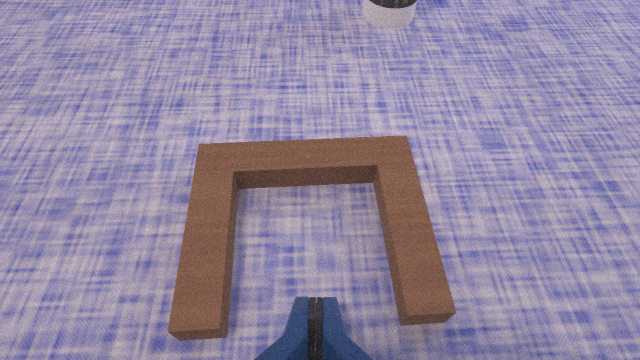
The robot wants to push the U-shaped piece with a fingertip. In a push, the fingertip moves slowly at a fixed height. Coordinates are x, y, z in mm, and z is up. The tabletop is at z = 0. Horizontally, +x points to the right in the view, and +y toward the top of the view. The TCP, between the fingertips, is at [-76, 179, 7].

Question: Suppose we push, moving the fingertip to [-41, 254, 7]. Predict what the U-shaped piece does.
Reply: It slides, and turns counterclockwise by about 15° (seen from above).

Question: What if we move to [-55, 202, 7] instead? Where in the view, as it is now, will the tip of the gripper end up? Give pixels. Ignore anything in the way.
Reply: [368, 264]
